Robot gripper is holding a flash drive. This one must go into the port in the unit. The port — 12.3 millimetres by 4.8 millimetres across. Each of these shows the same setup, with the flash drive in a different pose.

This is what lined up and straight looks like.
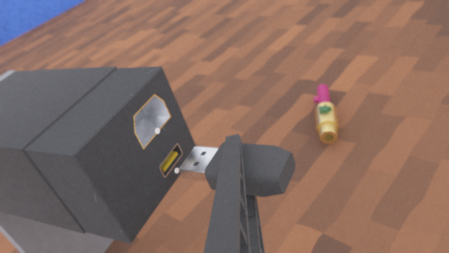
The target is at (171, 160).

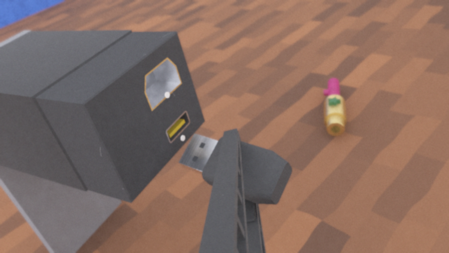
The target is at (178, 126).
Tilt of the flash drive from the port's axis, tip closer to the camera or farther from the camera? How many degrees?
Farther, 1°
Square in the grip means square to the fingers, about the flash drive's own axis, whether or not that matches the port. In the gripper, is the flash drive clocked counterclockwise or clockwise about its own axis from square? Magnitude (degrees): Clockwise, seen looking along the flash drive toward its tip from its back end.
Counterclockwise, 21°

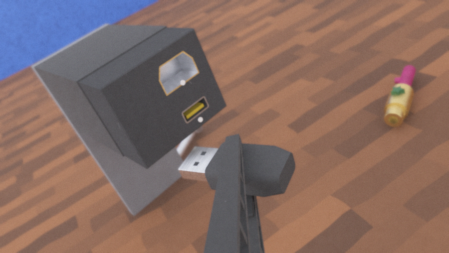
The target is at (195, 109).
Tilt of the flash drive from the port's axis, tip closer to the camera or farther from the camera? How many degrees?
Closer, 17°
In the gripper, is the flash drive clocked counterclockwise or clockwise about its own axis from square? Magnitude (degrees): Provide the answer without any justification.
0°
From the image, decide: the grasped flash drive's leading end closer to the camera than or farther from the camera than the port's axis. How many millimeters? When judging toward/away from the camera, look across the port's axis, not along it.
Closer, 13.3 mm

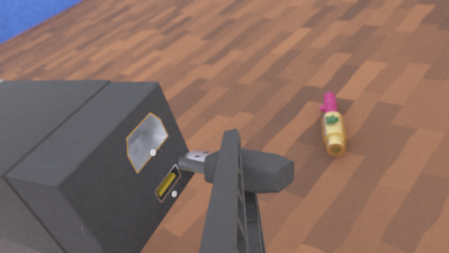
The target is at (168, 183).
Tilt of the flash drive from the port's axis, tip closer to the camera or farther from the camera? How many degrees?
0°
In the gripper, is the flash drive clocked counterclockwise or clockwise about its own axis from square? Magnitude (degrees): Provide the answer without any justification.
Clockwise, 28°
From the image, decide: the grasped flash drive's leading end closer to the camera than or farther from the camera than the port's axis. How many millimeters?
Farther, 8.8 mm

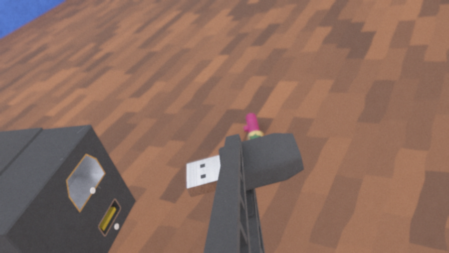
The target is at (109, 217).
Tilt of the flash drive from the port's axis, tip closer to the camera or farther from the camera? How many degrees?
Closer, 14°
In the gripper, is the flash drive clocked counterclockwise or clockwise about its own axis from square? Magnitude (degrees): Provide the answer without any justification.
0°

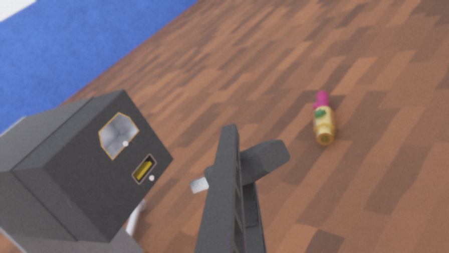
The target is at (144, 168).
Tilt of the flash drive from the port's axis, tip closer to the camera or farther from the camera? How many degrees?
Farther, 11°
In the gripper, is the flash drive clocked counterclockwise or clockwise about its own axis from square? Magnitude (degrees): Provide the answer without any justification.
Clockwise, 23°
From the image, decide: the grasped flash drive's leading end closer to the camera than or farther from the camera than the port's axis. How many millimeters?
Farther, 2.1 mm

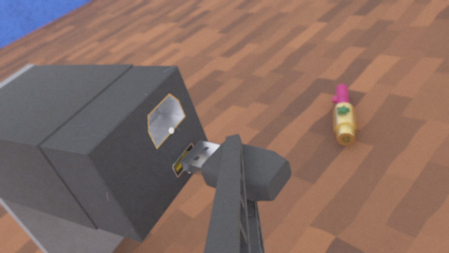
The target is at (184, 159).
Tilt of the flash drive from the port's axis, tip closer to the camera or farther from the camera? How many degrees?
Farther, 5°
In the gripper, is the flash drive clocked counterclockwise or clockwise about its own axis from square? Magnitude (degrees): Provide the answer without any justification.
0°
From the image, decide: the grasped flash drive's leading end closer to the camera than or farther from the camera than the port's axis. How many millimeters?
Farther, 0.5 mm

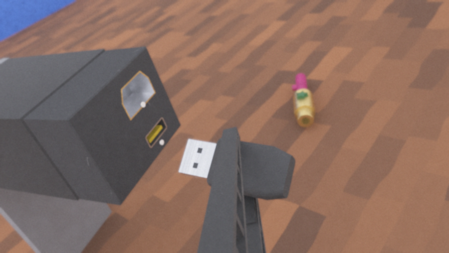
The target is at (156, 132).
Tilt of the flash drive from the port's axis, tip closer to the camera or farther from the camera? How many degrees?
Closer, 5°
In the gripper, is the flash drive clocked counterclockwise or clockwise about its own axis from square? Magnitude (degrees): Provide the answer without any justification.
Counterclockwise, 31°
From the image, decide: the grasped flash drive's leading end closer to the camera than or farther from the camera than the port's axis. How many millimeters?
Closer, 10.3 mm
